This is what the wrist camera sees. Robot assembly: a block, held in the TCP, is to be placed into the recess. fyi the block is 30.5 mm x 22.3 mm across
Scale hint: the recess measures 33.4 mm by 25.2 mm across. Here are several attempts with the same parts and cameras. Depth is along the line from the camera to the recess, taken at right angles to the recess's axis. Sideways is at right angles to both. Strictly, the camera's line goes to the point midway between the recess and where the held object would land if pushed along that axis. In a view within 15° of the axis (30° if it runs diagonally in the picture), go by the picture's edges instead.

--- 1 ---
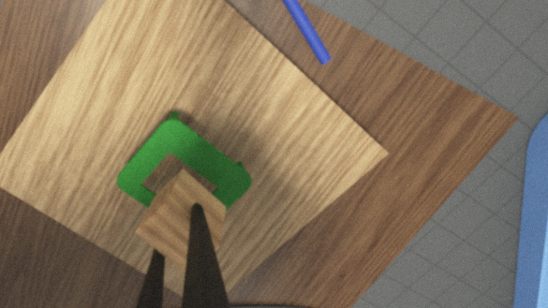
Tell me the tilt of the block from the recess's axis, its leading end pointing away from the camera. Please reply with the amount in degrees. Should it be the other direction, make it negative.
4
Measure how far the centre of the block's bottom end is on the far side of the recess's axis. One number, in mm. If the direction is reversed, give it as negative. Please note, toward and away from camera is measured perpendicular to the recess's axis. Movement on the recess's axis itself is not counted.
5
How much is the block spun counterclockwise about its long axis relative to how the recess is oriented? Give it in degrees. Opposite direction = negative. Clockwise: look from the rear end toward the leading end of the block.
-2
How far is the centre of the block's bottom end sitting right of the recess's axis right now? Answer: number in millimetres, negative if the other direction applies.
6
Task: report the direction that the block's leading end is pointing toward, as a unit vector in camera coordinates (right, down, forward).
[0.14, -0.34, 0.93]

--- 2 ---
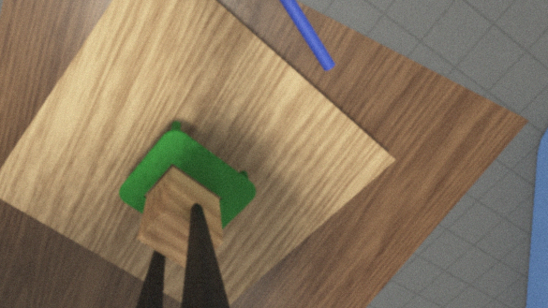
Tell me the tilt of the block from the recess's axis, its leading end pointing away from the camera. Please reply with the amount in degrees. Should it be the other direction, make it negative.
0
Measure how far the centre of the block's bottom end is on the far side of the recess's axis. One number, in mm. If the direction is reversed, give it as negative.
-1
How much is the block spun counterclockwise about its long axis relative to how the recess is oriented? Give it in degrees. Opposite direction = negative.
0
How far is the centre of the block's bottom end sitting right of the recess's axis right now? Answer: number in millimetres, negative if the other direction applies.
0
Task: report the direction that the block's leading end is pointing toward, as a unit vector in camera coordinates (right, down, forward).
[-0.01, -0.42, 0.91]

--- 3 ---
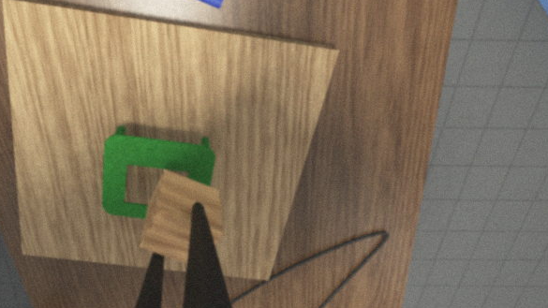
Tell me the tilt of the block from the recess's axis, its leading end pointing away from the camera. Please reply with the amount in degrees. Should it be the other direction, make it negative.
1
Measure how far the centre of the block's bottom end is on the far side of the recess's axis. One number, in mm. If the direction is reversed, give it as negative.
-4
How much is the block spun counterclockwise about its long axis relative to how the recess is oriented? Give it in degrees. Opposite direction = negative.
-16
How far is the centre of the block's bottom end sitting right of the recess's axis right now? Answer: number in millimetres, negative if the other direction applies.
15
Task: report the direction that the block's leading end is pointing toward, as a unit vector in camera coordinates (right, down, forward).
[-0.01, -0.42, 0.91]

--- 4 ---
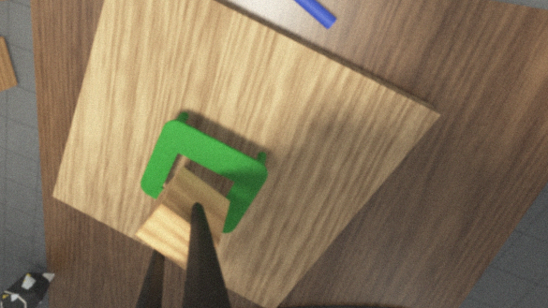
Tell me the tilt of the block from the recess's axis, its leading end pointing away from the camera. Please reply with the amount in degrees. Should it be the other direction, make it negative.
2
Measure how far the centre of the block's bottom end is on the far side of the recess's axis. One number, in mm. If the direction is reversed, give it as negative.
2
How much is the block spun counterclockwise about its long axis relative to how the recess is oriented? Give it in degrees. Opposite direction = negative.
-12
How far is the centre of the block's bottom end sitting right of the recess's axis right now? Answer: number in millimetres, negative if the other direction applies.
2
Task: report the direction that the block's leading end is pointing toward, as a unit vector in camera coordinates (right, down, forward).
[0.20, -0.41, 0.89]

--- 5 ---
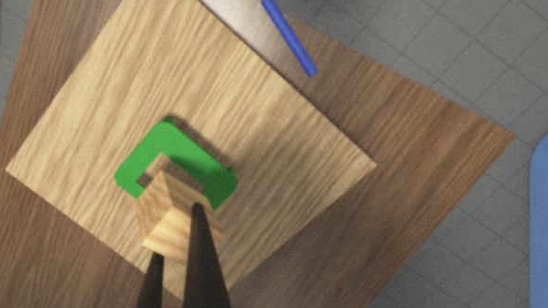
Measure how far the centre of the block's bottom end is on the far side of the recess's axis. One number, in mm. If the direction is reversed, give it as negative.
-3
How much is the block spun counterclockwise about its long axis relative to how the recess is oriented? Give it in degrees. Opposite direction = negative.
1
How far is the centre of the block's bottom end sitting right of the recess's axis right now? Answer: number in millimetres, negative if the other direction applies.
3
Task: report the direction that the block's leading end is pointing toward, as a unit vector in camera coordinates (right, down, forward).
[-0.24, -0.38, 0.89]

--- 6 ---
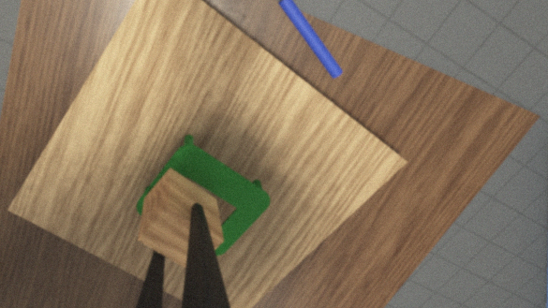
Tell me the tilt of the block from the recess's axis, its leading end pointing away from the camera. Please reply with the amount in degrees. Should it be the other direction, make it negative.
1
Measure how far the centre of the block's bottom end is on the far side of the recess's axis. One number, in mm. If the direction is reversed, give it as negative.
-8
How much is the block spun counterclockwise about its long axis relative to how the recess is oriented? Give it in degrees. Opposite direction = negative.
-3
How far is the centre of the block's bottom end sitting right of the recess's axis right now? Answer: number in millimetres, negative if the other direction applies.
-10
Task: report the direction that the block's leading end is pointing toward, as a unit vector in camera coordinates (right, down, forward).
[-0.06, -0.40, 0.92]

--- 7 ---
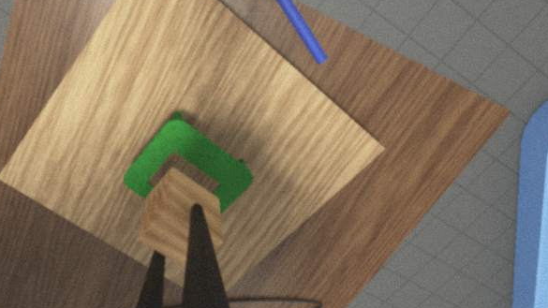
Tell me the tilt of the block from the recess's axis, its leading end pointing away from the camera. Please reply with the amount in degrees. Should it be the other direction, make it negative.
0
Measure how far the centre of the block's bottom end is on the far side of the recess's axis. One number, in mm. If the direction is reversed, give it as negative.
0
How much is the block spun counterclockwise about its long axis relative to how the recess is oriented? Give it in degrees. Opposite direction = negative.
0
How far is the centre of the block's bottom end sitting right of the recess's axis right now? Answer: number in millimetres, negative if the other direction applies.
0
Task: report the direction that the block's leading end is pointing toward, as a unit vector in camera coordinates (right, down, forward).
[-0.01, -0.42, 0.91]

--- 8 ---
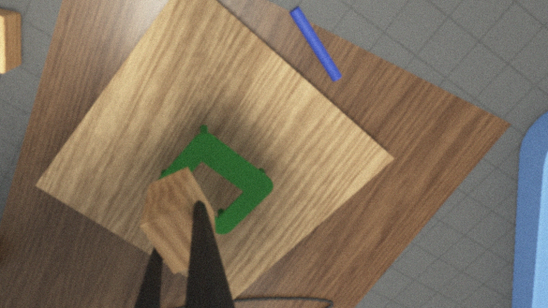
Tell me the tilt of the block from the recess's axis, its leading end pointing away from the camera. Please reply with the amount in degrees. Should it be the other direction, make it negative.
0
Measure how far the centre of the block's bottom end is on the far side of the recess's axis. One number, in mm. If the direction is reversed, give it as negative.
-13
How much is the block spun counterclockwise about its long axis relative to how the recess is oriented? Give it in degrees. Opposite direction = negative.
-24
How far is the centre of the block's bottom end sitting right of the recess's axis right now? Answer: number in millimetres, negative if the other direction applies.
-16
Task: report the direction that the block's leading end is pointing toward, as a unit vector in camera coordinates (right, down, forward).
[-0.01, -0.42, 0.91]
